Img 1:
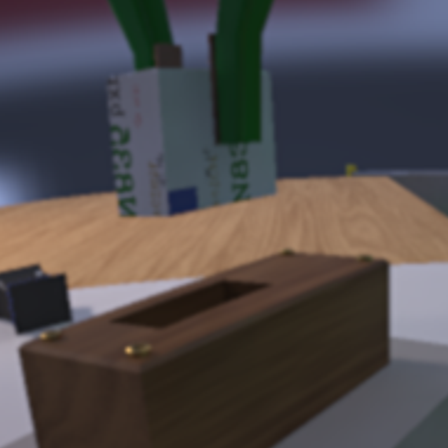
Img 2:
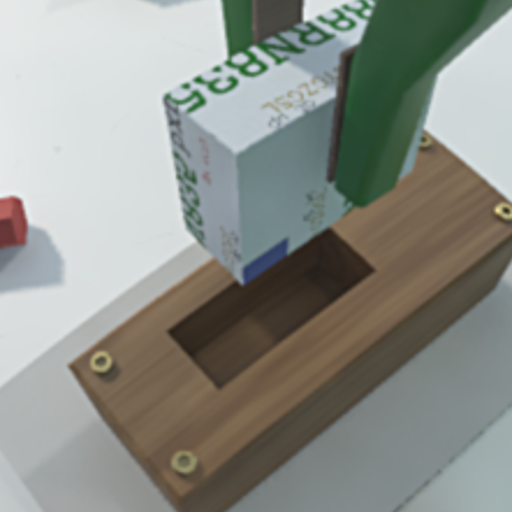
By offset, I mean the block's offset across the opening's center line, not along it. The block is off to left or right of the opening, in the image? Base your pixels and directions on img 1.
Right

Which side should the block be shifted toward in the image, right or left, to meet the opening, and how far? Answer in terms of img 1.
Left, 3.6 mm

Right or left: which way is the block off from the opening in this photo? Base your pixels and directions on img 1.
It's off to the right.

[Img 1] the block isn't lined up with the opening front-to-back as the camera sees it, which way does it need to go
forward, toward the camera

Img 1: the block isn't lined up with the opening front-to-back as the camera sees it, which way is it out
back, away from the camera

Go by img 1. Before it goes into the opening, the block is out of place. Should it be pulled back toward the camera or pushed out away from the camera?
Pulled back
